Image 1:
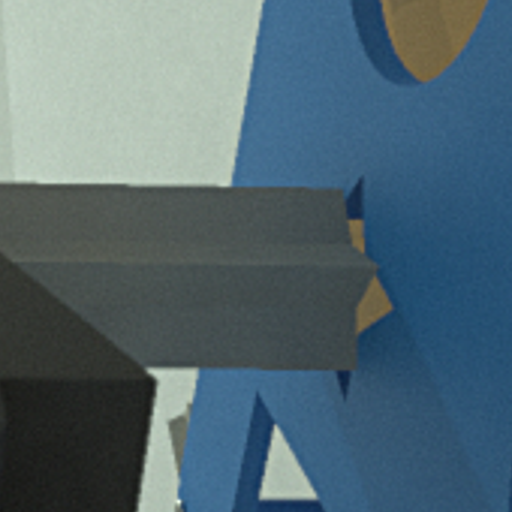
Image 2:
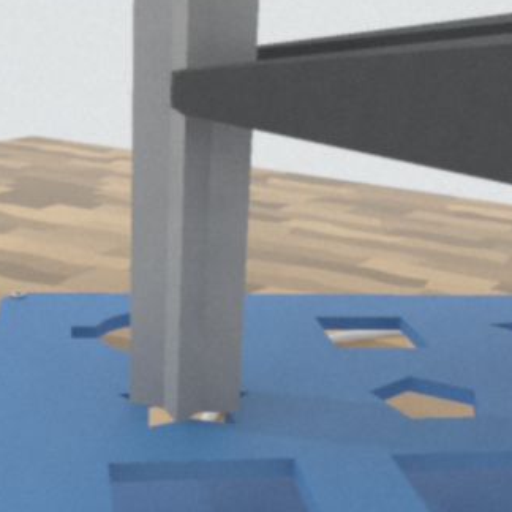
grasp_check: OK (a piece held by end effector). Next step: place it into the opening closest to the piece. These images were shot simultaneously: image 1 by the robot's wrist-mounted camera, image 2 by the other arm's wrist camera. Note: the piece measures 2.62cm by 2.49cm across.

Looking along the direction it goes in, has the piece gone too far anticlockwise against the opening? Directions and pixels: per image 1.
Yes
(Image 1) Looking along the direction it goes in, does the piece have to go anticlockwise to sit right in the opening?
No
